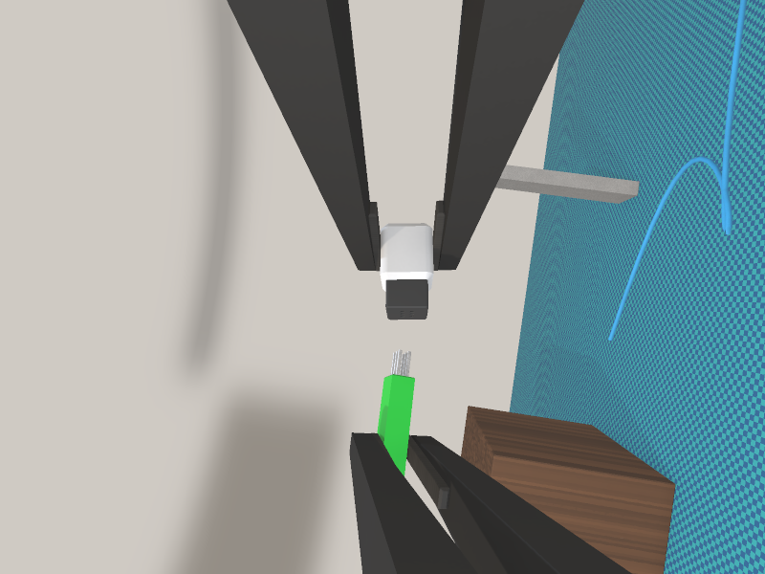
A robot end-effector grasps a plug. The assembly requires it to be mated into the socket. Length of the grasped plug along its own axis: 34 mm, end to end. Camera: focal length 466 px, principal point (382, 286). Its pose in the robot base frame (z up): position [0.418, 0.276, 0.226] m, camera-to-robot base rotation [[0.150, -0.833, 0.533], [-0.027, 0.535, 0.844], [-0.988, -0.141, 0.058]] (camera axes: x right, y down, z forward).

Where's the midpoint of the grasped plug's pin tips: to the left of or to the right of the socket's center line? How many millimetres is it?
Left, 1 mm

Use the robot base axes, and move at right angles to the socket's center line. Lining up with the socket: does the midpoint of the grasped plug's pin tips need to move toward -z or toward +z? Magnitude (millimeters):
-z, 1 mm

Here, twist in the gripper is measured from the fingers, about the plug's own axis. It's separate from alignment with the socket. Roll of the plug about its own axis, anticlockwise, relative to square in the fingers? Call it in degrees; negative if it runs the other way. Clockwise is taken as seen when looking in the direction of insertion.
0

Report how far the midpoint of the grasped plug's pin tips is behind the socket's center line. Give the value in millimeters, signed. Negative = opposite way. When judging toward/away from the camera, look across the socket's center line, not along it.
0

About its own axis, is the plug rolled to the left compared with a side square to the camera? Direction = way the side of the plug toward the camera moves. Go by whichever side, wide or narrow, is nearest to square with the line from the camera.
No

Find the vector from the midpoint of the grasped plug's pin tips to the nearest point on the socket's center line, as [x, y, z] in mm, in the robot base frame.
[0.1, -0.4, -1.3]

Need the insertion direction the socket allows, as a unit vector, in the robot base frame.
[0.96, -0.25, 0.14]

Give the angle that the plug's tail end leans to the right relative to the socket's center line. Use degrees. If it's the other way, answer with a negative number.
-7

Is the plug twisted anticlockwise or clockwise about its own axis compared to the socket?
Clockwise

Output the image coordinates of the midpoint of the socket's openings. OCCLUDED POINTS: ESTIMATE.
(407, 314)

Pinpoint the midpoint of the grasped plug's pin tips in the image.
(402, 352)

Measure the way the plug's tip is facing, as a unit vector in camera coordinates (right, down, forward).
[0.13, -0.94, 0.30]

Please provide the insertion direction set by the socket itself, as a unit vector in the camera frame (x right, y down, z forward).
[0.01, -0.95, 0.30]

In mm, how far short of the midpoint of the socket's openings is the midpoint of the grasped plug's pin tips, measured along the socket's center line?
10 mm

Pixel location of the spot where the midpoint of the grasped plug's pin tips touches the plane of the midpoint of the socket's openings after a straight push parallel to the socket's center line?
(402, 314)

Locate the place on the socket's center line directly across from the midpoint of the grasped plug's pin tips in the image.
(407, 352)

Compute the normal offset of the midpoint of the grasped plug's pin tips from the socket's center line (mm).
1 mm

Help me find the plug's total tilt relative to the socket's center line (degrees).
7 degrees
